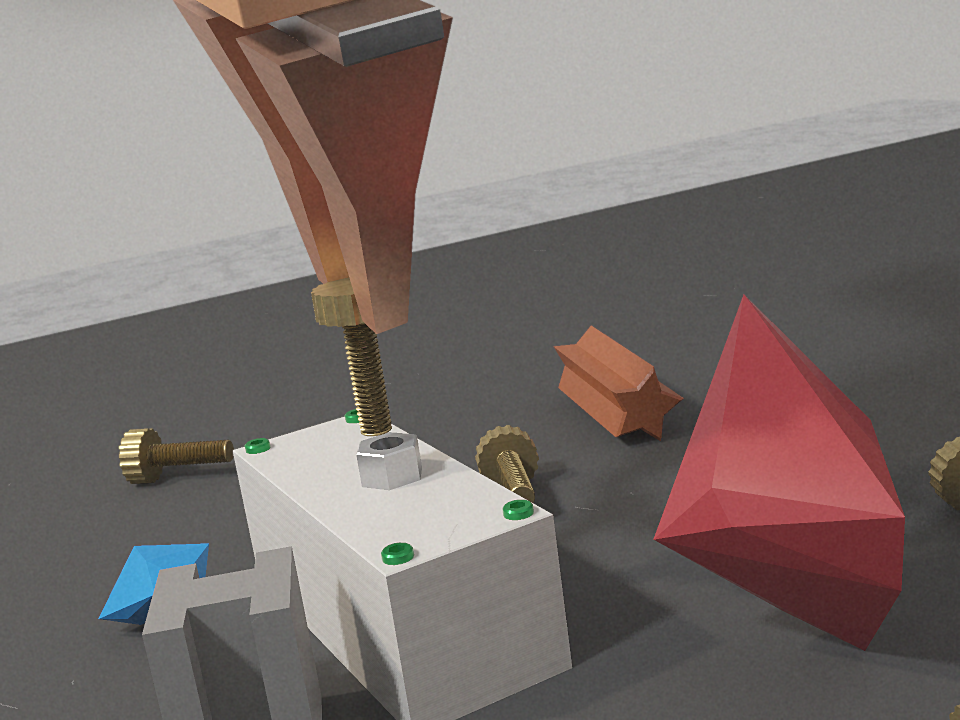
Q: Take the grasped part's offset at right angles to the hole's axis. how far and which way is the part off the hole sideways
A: 1.9 mm left

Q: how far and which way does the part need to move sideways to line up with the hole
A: 1.9 mm right
